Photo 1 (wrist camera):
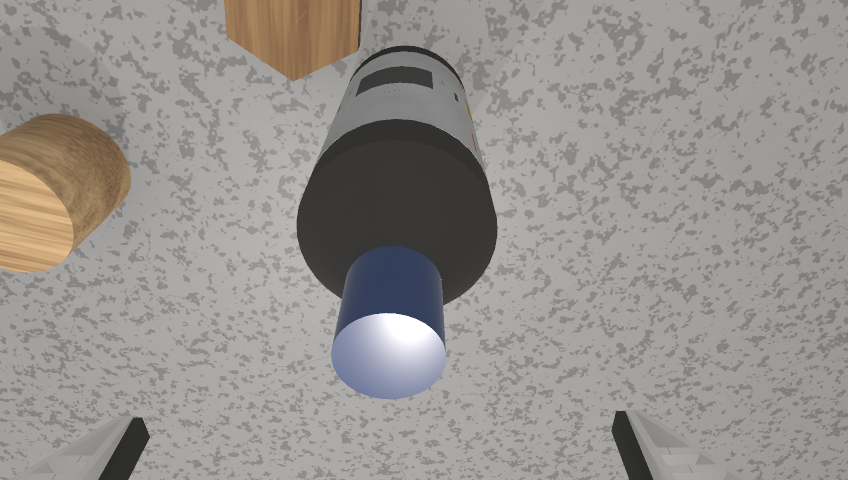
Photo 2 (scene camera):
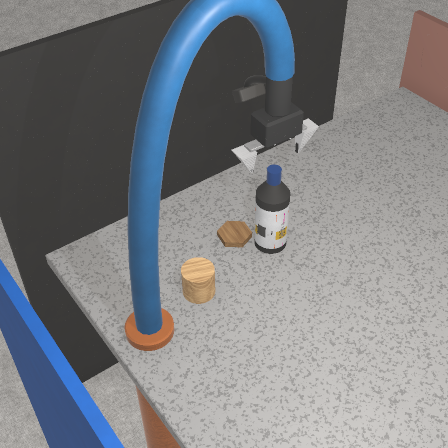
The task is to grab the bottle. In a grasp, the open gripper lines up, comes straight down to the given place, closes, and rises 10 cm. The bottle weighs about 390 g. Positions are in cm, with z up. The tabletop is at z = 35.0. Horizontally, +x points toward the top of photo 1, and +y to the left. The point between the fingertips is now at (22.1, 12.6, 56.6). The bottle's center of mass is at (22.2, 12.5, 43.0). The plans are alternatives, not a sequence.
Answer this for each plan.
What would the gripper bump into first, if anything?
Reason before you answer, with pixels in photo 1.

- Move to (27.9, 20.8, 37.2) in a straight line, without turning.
Path of the gripper's tip: (380, 423) to (225, 3)
Height above the table: 21.6 cm to 2.2 cm
After 7.8 cm, a finger hits the bottle at (461, 201).
Answer: The bottle

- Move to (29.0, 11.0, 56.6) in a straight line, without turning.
Path of the gripper's tip: (380, 423) to (471, 109)
Height above the table: 21.6 cm to 21.6 cm
Nothing is in the way.
Answer: Nothing

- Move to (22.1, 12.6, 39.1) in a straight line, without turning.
Path of the gripper's tip: (380, 423) to (402, 136)
Height above the table: 21.6 cm to 4.1 cm
After 7.5 cm, the body of the gripper hits the bottle at (333, 342).
Answer: The bottle

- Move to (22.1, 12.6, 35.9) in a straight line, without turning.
Path of the gripper's tip: (380, 423) to (403, 115)
Height above the table: 21.6 cm to 0.9 cm
After 7.5 cm, the body of the gripper hits the bottle at (333, 342).
Answer: The bottle
